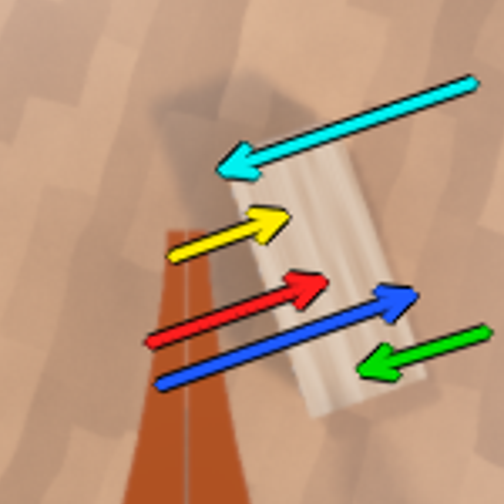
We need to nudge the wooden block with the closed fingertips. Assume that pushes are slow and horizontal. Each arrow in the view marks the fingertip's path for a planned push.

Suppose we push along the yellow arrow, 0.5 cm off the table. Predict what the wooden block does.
It slides, and turns clockwise by about 20° (seen from above).
